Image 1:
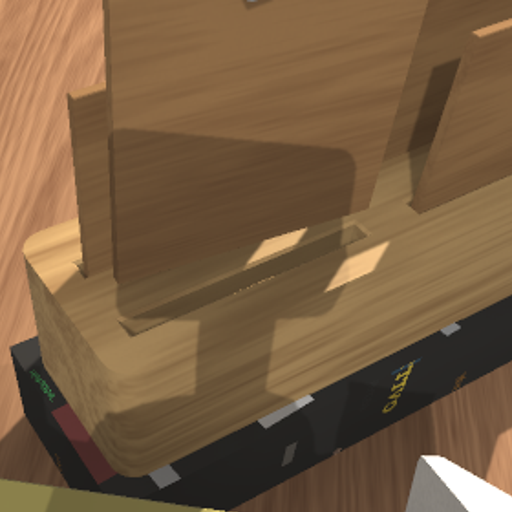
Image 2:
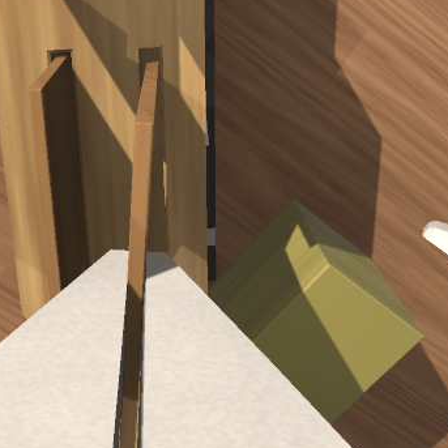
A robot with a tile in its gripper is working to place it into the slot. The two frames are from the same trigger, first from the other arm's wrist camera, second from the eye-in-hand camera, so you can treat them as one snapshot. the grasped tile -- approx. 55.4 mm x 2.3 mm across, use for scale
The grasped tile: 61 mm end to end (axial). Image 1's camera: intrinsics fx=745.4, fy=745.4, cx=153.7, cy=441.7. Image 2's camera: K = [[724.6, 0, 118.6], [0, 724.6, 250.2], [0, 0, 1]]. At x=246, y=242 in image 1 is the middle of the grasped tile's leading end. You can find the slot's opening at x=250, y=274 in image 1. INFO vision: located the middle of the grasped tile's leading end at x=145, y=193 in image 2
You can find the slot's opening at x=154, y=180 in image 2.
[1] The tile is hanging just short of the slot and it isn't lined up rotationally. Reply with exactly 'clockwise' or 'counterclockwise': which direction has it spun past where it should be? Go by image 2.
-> clockwise

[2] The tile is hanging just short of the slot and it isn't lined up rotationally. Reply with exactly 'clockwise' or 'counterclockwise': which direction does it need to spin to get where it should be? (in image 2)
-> counterclockwise

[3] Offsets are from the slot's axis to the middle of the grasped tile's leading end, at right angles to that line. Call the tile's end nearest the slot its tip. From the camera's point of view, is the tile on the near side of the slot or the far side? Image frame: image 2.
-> The far side.

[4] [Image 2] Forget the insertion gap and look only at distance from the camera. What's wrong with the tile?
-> Too far from the camera.

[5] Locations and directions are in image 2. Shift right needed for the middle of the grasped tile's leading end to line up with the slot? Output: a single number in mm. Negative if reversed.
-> 1.8

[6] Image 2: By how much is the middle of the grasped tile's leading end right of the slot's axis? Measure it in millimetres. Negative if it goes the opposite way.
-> -1.8

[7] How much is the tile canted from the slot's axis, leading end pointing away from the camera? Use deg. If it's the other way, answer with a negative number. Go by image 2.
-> 1.1

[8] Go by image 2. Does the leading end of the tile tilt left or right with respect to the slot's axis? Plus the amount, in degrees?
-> Right, 1.0°
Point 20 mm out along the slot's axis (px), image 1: x=262, y=189
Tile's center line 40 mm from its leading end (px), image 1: x=276, y=27
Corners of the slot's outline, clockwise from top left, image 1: x=120, y=319, x=355, y=221, x=368, y=233, x=131, y=334
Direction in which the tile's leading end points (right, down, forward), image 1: [-0.01, 0.60, 0.80]
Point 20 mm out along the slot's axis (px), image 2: x=154, y=210
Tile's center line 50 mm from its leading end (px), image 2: x=136, y=290
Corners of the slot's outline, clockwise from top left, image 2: x=138, y=48, x=159, y=47, x=168, y=295, x=149, y=295
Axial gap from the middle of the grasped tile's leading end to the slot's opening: 7.0 mm
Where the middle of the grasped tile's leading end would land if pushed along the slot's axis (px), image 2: x=145, y=183
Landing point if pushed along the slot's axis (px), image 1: x=243, y=270

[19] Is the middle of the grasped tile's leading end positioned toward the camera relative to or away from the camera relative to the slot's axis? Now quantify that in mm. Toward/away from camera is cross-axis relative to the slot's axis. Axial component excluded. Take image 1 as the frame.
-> Away, 1.1 mm

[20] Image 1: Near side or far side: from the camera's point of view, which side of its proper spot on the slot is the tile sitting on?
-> Far side
